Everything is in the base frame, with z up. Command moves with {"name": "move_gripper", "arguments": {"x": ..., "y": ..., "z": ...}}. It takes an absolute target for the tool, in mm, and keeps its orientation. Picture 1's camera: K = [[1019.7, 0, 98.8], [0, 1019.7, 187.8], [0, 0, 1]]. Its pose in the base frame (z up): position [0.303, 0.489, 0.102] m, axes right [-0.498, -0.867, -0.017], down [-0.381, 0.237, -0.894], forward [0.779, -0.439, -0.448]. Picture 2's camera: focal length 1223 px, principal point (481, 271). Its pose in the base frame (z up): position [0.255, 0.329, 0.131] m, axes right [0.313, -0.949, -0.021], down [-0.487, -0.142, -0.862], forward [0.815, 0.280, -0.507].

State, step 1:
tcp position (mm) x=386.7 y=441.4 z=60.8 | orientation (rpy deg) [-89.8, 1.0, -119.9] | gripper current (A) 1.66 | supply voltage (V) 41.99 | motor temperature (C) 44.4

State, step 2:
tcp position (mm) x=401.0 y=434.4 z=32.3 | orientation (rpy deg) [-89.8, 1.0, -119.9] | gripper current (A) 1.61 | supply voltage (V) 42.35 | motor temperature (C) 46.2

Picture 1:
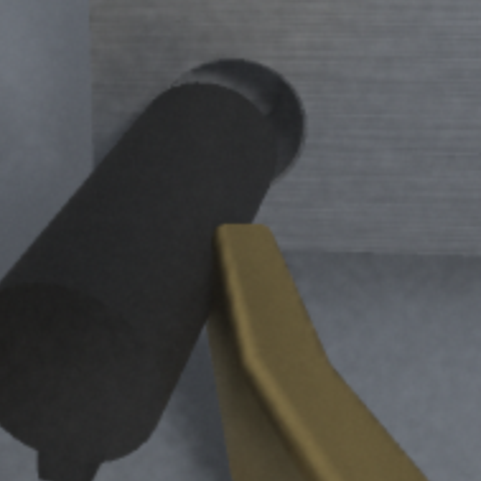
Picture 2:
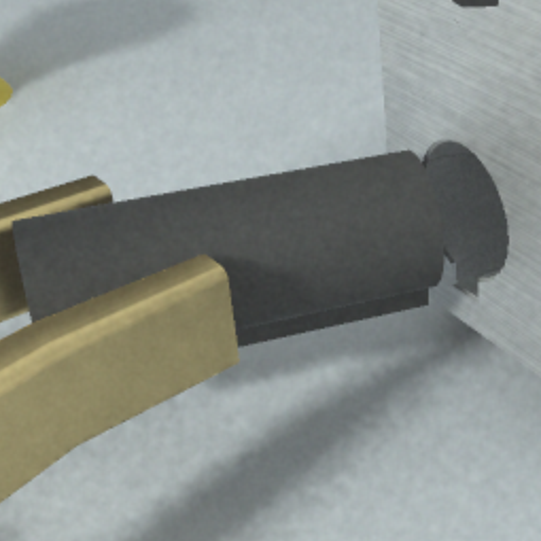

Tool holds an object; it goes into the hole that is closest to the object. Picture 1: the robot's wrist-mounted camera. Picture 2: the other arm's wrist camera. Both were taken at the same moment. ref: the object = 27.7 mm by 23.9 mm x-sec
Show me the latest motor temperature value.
46.2 C
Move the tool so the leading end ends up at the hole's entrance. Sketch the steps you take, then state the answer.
Now at x=401.0 y=434.4 z=32.3
Move by x=2.6 y=-6.9 z=1.1
x: 401.0 + 2.6 = 403.6
y: 434.4 - 6.9 = 427.5
z: 32.3 + 1.1 = 33.4
=> {"name": "move_gripper", "arguments": {"x": 403.6, "y": 427.5, "z": 33.4}}
